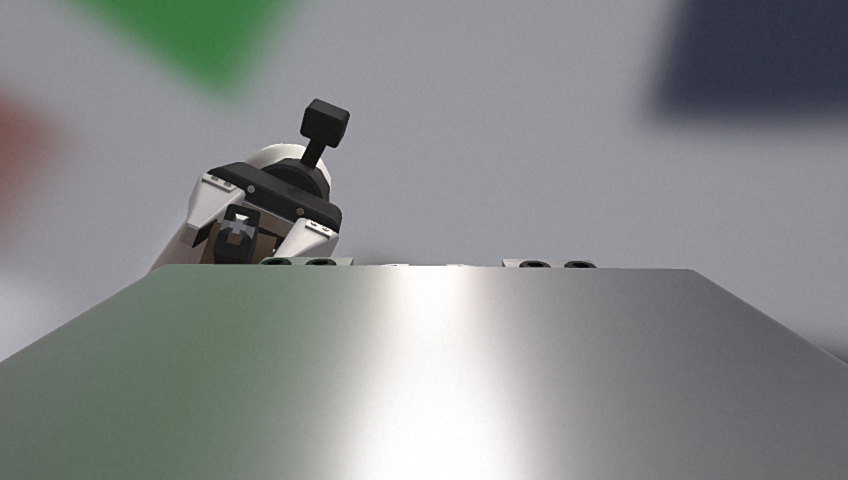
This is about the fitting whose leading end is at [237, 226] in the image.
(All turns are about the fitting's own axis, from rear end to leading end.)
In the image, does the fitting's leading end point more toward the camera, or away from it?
toward
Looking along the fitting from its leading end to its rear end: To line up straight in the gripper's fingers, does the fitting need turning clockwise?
yes
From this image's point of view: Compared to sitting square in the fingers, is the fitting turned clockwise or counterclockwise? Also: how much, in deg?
10 deg counterclockwise
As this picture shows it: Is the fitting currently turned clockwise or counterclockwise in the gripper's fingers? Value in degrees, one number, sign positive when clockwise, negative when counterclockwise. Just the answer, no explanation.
-10
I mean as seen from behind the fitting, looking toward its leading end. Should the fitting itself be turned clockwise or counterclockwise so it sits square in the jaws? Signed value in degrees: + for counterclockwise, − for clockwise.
+10
